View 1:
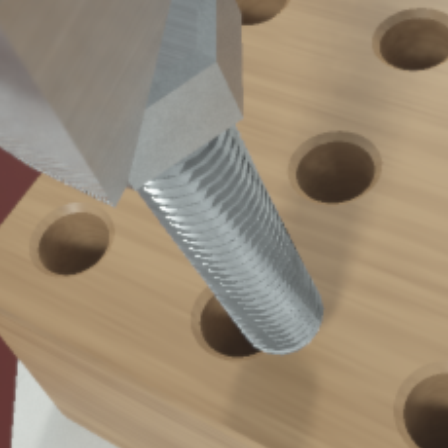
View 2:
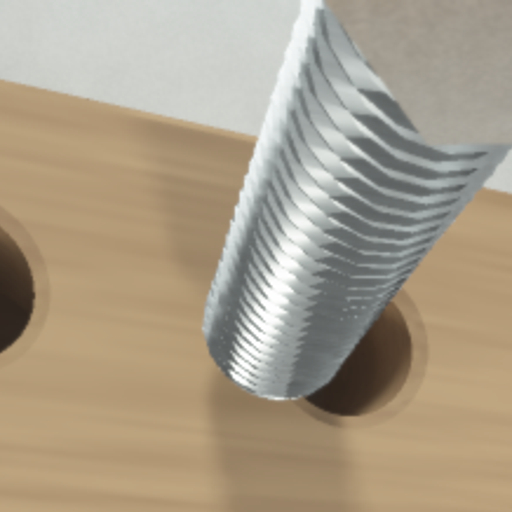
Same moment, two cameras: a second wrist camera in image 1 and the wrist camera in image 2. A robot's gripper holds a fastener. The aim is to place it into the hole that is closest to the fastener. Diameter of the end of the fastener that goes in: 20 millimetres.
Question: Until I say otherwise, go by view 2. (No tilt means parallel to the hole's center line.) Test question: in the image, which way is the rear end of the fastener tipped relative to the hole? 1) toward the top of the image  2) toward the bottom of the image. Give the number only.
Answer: 1
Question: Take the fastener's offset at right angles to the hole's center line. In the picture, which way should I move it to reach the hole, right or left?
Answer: right
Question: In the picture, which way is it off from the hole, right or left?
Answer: left
